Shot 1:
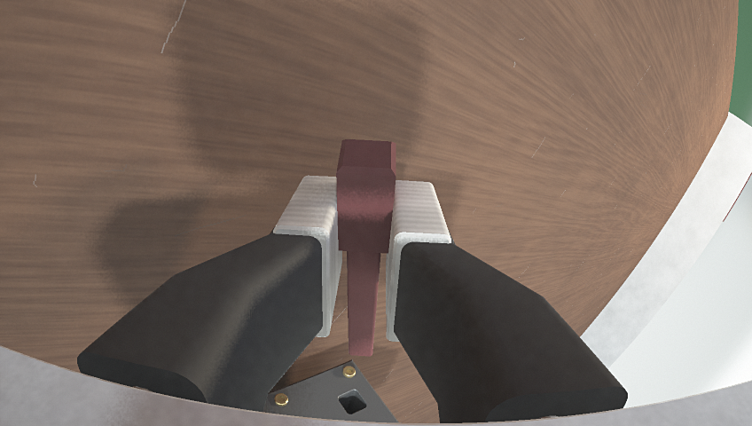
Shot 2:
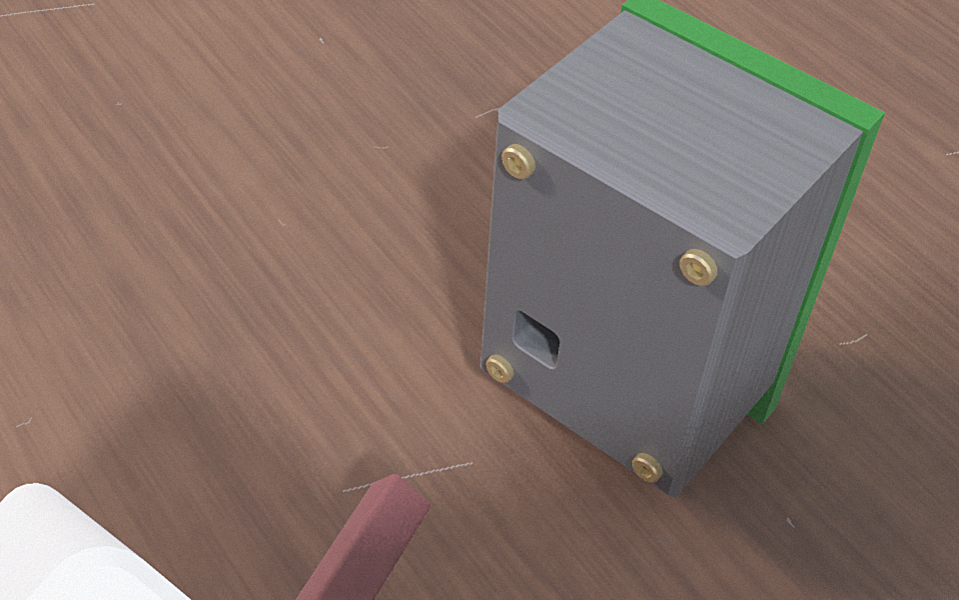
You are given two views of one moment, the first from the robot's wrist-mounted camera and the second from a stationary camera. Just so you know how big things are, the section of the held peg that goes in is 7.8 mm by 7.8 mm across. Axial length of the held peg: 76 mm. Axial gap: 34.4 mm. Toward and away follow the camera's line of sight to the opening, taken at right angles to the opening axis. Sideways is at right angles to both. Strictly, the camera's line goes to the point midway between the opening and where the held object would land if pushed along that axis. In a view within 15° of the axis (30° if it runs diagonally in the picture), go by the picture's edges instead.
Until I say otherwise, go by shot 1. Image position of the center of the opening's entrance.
(352, 401)
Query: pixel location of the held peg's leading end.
(361, 345)
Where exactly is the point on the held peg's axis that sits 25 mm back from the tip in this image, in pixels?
(362, 303)
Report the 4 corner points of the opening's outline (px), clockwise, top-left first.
(336, 397), (355, 388), (368, 405), (349, 415)
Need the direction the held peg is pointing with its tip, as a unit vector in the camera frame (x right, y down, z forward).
[-0.04, 0.73, 0.69]
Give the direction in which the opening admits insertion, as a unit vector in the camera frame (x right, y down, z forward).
[-0.22, 0.80, 0.56]
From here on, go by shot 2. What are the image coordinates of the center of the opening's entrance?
(535, 340)
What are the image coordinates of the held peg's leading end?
(401, 495)
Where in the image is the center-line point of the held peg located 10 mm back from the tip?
(368, 546)
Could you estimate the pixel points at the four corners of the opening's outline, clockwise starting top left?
(515, 308), (559, 336), (554, 371), (512, 343)
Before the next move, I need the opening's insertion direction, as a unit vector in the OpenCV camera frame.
[0.63, -0.57, 0.53]
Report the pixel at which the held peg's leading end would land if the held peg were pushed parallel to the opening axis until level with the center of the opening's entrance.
(539, 360)
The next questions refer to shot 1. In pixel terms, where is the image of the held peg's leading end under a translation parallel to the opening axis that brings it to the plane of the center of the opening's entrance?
(343, 394)
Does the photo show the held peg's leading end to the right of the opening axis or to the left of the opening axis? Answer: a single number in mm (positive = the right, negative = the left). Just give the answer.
-4.0
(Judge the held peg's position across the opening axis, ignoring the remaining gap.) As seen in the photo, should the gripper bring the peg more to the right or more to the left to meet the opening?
It should bring it more to the right.
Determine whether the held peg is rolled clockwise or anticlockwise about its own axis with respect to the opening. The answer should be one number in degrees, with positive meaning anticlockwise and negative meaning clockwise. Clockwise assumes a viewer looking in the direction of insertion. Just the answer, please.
-36
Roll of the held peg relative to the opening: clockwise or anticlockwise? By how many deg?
36 degrees clockwise
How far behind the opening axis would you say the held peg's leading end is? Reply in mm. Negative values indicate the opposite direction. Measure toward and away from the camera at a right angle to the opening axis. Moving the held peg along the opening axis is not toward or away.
1.7
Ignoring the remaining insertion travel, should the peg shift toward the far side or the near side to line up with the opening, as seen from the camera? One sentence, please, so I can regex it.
It should shift toward the near side.
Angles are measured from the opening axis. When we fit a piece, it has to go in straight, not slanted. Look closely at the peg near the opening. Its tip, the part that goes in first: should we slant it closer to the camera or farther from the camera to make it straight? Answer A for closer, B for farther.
A
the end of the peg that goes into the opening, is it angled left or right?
right
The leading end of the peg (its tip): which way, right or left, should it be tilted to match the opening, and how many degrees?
Left, 8°
